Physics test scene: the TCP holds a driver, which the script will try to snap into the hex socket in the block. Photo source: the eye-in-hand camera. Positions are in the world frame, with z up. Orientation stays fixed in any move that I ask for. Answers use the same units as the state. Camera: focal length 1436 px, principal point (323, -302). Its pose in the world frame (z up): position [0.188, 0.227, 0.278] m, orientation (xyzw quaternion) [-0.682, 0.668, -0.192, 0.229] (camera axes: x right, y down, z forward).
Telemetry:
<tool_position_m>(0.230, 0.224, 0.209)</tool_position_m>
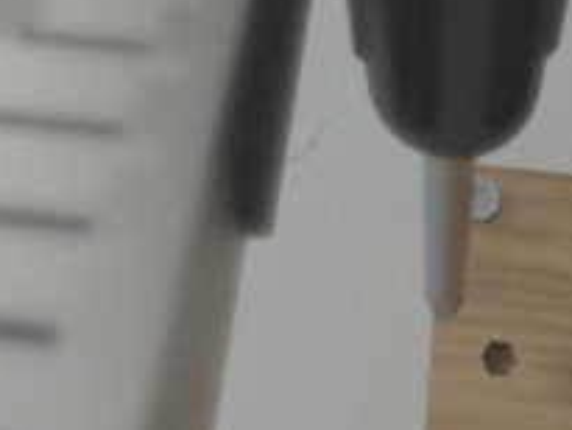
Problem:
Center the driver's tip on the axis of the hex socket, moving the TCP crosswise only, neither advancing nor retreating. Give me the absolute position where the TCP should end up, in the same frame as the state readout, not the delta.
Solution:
(0.229, 0.216, 0.209)
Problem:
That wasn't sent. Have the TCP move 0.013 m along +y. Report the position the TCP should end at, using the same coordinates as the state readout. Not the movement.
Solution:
(0.230, 0.237, 0.209)
